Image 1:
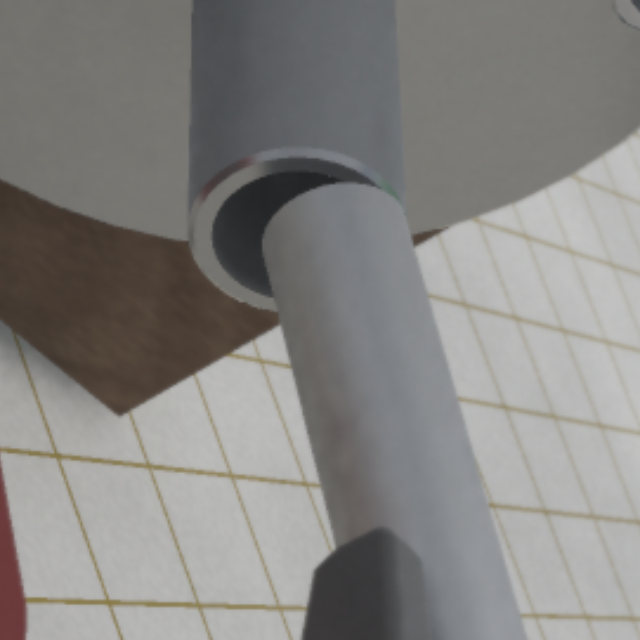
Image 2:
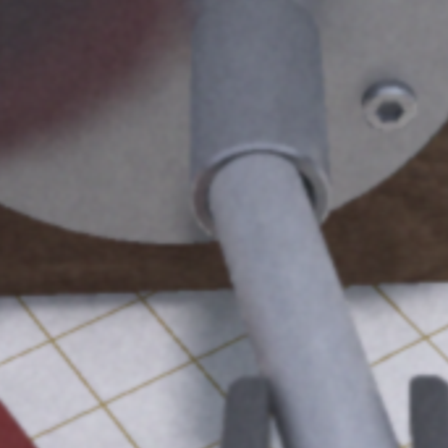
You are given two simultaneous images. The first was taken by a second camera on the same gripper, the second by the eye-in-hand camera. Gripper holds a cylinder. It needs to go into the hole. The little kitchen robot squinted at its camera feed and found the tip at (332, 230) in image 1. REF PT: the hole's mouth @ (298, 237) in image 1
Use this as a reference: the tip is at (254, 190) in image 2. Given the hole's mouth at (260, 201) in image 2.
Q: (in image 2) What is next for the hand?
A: Swing the cylinder's back end 10° left and 5° farther from the camera, pivoting on its tip. Move the cylinder 3 mm farther from the camera. Then slide it straight in.
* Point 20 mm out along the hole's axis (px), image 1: (302, 483)
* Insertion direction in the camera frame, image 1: [-0.04, -0.79, 0.61]
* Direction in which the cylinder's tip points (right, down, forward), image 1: [-0.22, -0.83, 0.51]
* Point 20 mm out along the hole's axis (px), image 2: (265, 358)
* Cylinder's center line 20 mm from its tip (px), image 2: (301, 331)
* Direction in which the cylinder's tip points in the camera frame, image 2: [-0.23, -0.69, 0.69]
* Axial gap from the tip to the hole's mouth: 2 mm
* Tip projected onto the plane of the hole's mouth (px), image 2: (253, 176)
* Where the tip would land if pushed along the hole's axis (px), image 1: (332, 208)
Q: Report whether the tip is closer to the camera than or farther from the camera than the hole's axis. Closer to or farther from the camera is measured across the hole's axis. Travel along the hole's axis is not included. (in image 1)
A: Closer
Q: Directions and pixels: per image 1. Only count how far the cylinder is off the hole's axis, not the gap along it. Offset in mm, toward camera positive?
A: 2 mm
